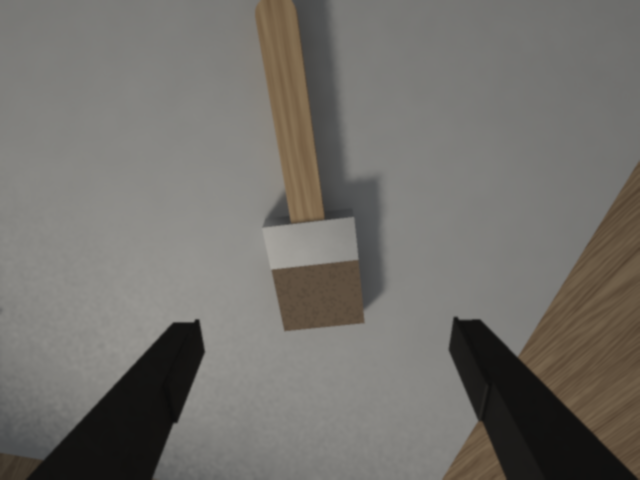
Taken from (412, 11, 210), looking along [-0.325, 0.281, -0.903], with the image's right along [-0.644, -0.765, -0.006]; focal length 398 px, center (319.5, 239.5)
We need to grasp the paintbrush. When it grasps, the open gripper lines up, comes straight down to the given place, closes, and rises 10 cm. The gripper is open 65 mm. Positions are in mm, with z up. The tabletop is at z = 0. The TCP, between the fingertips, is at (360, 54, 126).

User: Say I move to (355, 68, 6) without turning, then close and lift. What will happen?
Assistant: It's held firmly, and lifts cleanly.
